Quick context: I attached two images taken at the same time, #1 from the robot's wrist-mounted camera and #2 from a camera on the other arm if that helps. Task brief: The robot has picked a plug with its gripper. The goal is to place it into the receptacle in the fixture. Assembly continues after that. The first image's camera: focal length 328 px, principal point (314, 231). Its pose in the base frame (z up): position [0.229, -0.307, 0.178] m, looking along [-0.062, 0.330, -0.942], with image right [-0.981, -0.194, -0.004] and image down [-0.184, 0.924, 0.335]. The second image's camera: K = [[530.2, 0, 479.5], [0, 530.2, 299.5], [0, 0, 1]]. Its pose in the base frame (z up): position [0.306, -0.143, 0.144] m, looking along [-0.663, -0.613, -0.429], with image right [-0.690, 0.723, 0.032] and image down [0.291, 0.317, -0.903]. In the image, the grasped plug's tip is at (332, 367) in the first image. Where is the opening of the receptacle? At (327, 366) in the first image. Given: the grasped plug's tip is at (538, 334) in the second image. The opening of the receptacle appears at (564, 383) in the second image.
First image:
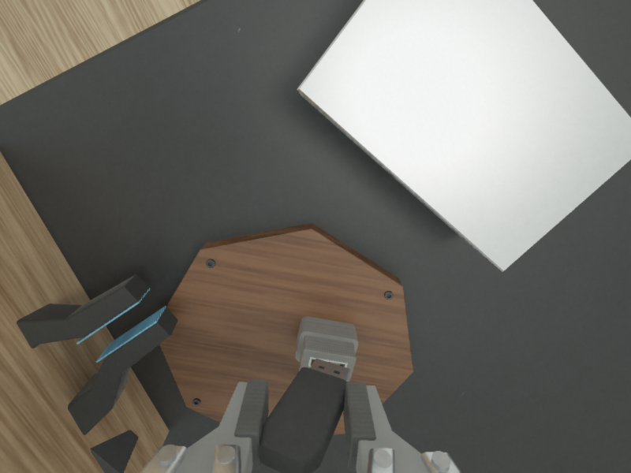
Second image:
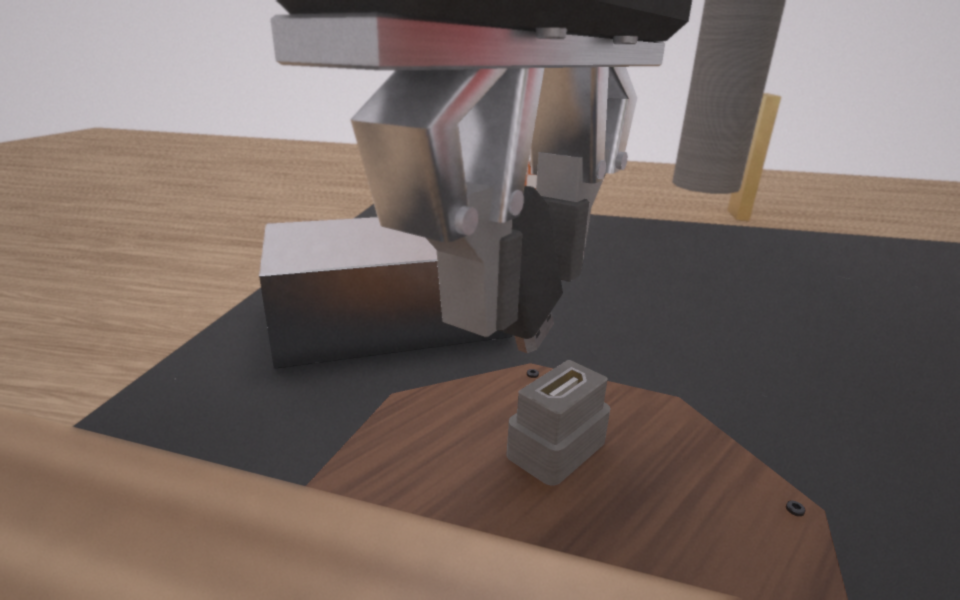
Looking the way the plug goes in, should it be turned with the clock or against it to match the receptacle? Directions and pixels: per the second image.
With it
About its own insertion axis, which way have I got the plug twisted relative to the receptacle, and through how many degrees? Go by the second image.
Counterclockwise, through 9 degrees.
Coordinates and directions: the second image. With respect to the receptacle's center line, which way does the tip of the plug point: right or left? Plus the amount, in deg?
Right, 11°
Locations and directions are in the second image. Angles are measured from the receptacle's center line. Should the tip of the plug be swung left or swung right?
It should be swung left.
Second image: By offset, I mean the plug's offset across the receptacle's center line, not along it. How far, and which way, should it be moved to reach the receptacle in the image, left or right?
8.2 mm right
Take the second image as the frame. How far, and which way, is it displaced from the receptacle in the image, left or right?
8.2 mm left
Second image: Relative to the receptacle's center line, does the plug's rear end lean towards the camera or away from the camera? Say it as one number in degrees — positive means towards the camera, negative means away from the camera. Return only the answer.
20
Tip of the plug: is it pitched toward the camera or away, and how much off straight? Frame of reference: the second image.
Away, 20°
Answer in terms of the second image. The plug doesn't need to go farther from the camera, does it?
No, it doesn't.
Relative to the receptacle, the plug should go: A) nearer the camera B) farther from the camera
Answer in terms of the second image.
A
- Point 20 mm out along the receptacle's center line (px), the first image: (329, 404)
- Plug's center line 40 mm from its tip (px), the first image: (284, 455)
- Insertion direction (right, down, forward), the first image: [0.00, -0.34, 0.94]
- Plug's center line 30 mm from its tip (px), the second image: (518, 247)
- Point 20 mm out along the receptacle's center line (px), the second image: (572, 317)
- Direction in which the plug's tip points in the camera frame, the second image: [0.22, 0.71, 0.67]
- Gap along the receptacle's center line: 11.2 mm
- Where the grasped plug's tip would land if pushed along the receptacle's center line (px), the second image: (535, 370)
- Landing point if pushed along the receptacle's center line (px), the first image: (331, 348)
